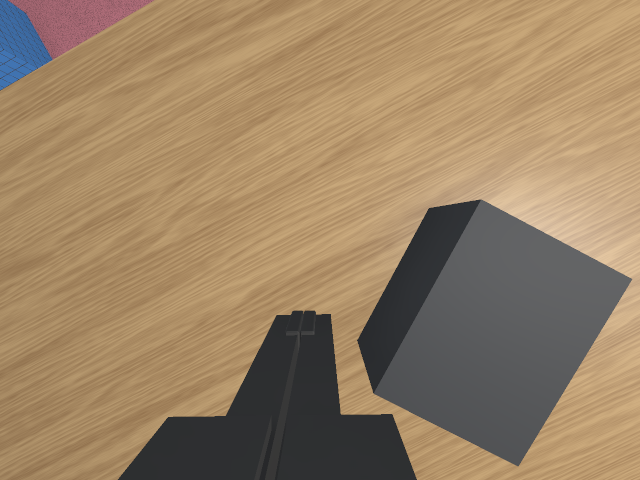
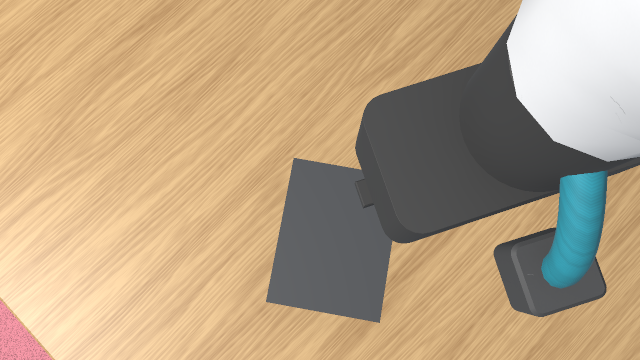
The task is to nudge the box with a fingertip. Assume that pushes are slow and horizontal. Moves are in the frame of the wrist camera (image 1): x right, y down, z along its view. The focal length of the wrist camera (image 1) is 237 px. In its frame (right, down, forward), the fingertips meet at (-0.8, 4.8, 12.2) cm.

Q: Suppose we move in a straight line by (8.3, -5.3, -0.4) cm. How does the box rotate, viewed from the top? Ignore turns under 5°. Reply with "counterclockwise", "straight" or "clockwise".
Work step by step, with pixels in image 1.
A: The push goes from (304, 332) to (471, 228).
In image 1, it goes mostly right.
The center of mass is at (466, 316). Projected to the push's height, it's at (458, 311).
The push's line passes above the center of mass.
Pushing right, above the center of mass, turns it clockwise.
Answer: clockwise

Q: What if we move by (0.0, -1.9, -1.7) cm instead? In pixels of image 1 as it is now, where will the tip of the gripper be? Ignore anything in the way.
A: (301, 304)

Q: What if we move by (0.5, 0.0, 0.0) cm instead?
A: (313, 332)
